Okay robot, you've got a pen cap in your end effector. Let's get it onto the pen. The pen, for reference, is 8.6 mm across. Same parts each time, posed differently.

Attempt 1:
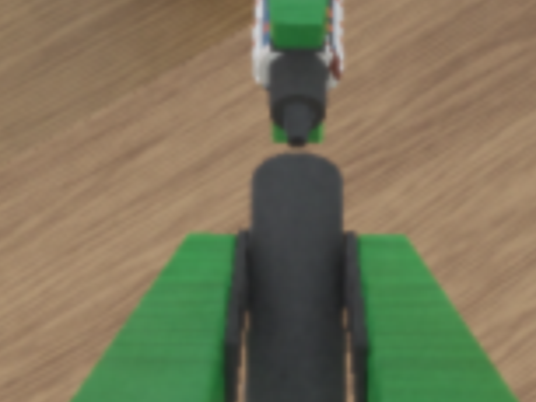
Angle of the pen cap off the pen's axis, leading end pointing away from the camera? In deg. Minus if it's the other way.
0.0
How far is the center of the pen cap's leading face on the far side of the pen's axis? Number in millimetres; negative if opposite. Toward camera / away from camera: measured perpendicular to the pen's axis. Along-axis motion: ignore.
0.0
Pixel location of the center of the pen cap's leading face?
(297, 179)
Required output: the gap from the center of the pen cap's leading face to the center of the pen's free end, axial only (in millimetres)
6.4 mm

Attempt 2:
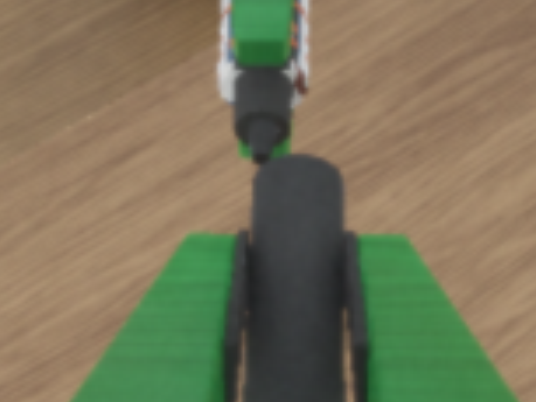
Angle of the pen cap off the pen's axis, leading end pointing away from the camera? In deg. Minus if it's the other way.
2.6
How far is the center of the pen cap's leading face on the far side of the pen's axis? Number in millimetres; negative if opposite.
-0.6
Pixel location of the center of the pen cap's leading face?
(298, 183)
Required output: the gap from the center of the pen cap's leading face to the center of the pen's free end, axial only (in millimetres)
4.4 mm

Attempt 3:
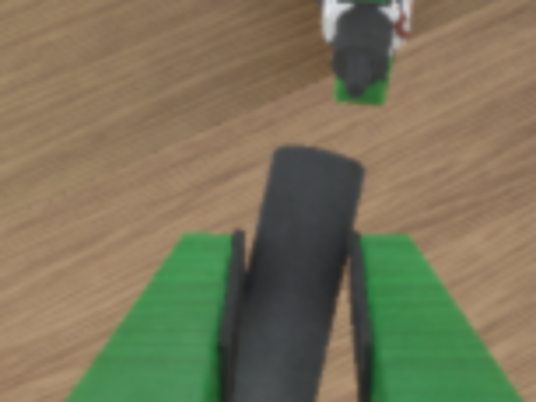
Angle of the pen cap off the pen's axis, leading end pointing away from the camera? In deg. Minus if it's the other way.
-29.9
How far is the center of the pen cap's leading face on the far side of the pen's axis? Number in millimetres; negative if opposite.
-2.7
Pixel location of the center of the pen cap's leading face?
(319, 159)
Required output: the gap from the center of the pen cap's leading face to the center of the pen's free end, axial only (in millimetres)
16.1 mm

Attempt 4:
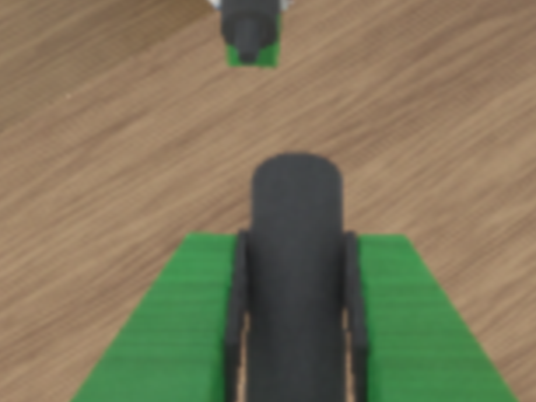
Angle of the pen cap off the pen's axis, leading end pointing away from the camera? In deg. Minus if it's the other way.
-0.2
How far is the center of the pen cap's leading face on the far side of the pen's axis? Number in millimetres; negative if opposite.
6.8
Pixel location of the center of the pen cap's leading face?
(297, 179)
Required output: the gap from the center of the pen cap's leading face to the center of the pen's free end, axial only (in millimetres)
15.0 mm

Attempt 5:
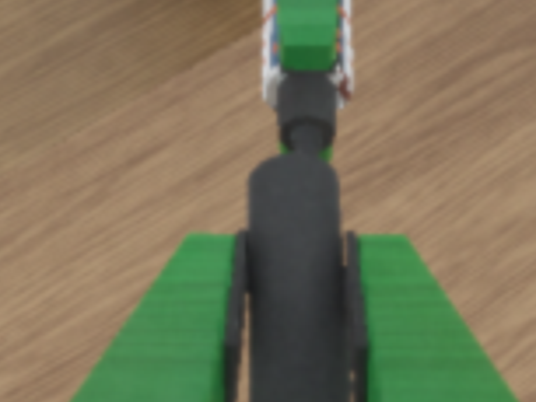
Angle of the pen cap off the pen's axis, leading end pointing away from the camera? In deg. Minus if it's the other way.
1.5
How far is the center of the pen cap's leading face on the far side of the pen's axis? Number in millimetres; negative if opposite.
-0.1
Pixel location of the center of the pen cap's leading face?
(293, 181)
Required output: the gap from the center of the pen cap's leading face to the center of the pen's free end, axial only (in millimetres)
2.9 mm
